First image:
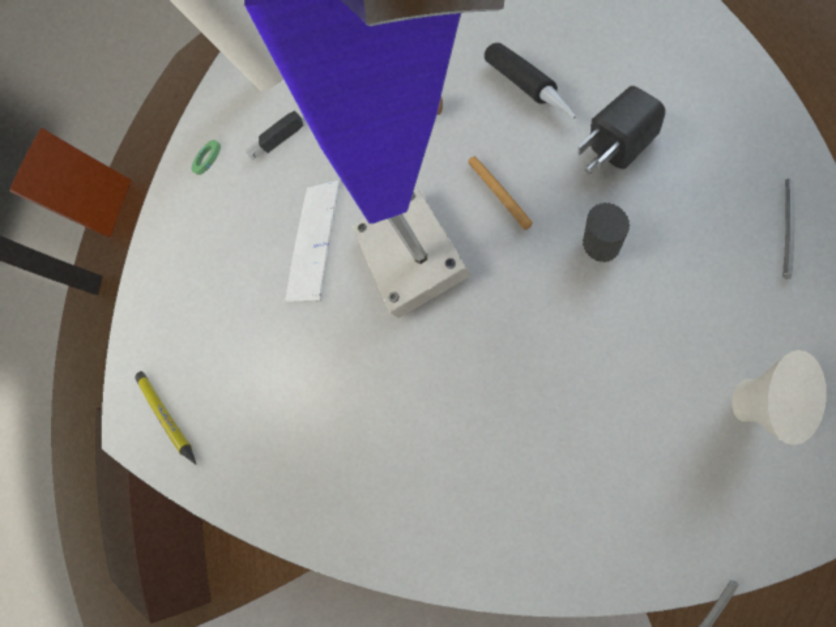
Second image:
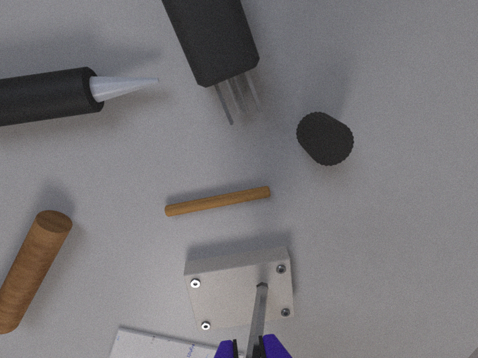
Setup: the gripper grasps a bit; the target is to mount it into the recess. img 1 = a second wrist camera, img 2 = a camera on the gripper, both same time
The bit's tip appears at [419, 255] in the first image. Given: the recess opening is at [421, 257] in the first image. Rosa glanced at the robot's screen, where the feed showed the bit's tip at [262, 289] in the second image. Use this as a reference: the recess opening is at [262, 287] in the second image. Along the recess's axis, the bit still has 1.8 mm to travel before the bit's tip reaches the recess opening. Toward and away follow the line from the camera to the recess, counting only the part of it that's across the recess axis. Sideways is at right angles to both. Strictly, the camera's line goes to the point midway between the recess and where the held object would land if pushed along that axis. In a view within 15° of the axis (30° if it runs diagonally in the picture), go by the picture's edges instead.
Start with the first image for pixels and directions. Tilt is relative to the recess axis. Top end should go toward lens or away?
toward
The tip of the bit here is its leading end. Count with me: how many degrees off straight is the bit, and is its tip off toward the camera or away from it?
12.0 degrees, toward the camera.
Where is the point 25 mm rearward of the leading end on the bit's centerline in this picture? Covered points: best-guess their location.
[399, 222]
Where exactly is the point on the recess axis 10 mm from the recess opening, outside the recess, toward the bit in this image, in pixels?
[413, 249]
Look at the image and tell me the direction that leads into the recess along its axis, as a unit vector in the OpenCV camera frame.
[0.34, 0.24, 0.91]
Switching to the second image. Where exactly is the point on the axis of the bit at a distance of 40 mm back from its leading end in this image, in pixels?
[254, 352]
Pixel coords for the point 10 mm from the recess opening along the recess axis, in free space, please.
[265, 300]
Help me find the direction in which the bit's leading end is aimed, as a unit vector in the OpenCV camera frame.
[0.16, -0.34, 0.93]
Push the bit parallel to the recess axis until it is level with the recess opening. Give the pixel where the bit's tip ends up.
[262, 287]
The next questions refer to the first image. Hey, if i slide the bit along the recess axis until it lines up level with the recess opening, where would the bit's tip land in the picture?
[421, 257]
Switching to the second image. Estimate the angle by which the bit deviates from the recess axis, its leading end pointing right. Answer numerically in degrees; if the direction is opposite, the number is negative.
12.9
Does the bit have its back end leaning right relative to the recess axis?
No
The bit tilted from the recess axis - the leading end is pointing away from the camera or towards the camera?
Away
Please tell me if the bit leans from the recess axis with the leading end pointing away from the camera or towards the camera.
Away
